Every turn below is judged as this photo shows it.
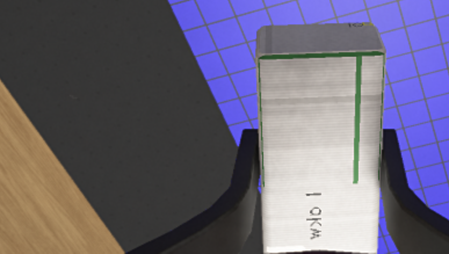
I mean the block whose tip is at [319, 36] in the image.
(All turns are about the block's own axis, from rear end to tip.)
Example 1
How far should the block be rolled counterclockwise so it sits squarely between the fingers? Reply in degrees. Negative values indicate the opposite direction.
-4.4
